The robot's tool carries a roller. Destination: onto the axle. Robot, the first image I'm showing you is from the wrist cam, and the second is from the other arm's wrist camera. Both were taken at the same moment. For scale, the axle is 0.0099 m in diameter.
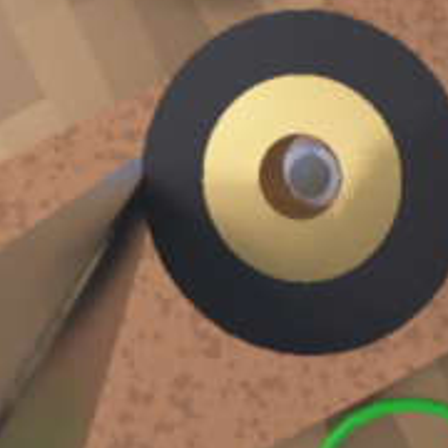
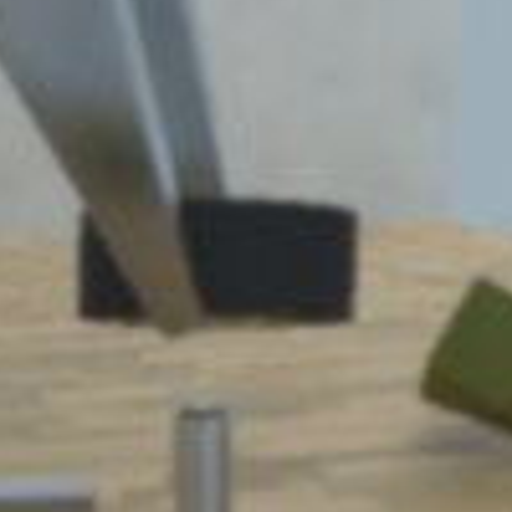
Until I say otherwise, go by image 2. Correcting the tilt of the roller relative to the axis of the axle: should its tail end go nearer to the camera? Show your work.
If it were straight, the roller would be seen about 82° from end-on
It's seen about 93° from end-on
Its tail end leans 93 - 82 = 11° further from the camera, so its leading end points nearer to the camera
Answer: yes
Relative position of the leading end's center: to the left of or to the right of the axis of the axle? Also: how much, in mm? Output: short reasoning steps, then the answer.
Leading end at [215, 322], axle at [203, 404]
Gap along the axis ≈ 13.3 mm
Pushed straight on, it lands at [215, 405]
Its miss has a component of 12.3 px to the right
Scale that way ≈ 6.27 px/mm
Offset = 12.3 / 6.27 = 2.0 mm
Answer: right, 2.0 mm
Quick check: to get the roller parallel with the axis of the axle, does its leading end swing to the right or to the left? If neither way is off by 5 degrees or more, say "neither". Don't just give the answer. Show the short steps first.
Leading end at [215, 322]
10 mm back along its center line: [216, 257]
If it were straight, that would be at [215, 257]
The difference has a component of 1.7 px to the right
At about 6.42 px/mm, that's 1.7 / 6.42 = 0.3 mm
Its tail end leans asin(0.3 / 10) = 2° that way, so its leading end points to the left
Answer: neither
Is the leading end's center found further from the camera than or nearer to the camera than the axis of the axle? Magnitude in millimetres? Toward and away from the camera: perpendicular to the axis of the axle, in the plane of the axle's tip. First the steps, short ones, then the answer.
Leading end at [215, 322], axle at [203, 404]
Gap along the axis ≈ 13.3 mm
Pushed straight on, it lands at [215, 405]
Its miss has a component of 1.7 px nearer to the camera
Scale that way ≈ 1.11 px/mm
Offset = 1.7 / 1.11 = 1.5 mm
Answer: nearer, 1.5 mm
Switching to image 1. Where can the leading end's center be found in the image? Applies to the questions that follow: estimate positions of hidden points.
[319, 167]
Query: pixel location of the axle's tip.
[309, 176]
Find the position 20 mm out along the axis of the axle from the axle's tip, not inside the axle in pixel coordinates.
[313, 186]
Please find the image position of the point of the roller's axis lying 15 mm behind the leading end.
[301, 175]
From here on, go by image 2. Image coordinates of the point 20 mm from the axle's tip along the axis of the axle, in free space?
[202, 278]
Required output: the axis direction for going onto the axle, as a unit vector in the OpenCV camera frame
[0.03, 0.96, 0.29]
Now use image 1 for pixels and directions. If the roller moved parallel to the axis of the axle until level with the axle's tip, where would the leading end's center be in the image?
[316, 162]
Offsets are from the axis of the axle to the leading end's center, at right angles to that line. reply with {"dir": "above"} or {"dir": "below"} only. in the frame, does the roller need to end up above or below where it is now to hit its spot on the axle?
{"dir": "below"}
